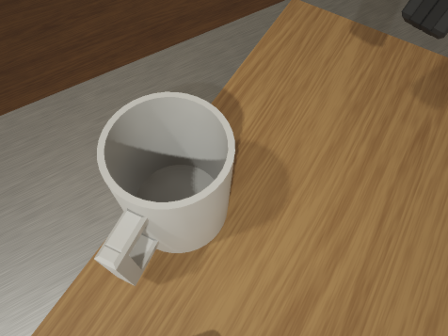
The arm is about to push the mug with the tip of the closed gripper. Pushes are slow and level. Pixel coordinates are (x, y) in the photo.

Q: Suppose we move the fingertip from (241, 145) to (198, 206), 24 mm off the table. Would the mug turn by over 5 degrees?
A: Yes.
